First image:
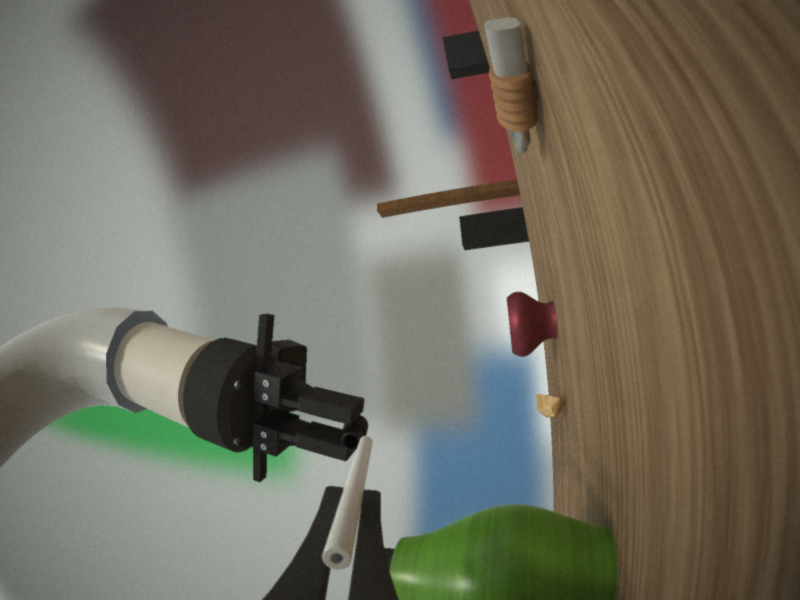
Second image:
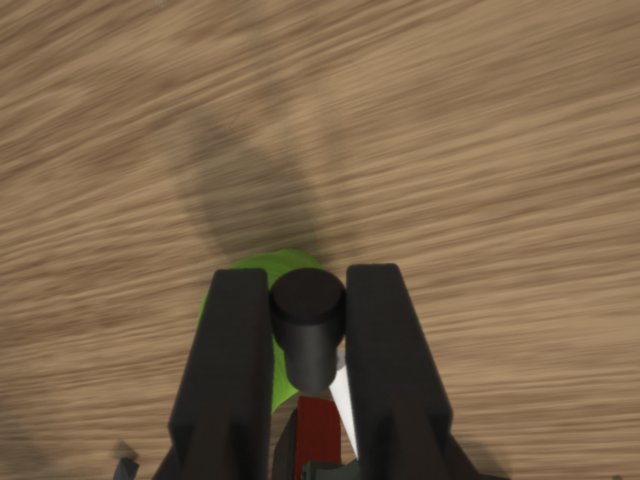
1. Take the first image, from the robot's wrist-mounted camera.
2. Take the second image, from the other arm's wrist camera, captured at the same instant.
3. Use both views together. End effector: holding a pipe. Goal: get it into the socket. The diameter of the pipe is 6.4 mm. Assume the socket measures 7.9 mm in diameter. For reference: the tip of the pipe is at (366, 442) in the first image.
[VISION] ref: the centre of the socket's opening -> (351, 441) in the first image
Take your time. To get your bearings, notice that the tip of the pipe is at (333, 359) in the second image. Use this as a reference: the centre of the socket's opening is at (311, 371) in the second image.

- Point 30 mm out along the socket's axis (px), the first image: (342, 469)
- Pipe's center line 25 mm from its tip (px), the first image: (362, 456)
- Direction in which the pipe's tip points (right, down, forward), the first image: [-0.02, 0.12, 0.99]
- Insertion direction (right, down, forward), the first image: [0.02, -0.08, 1.00]
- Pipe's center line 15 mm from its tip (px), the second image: (345, 392)
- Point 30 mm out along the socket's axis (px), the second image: (315, 439)
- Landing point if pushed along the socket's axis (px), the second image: (333, 337)
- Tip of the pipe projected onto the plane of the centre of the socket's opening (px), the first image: (367, 435)
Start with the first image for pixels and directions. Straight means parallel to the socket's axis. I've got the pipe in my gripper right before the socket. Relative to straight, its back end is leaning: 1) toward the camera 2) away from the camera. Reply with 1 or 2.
1
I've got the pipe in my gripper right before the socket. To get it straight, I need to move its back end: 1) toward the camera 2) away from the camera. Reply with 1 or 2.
2
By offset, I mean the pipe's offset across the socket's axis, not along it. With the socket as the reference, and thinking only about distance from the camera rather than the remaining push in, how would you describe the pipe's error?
Closer to the camera than the target
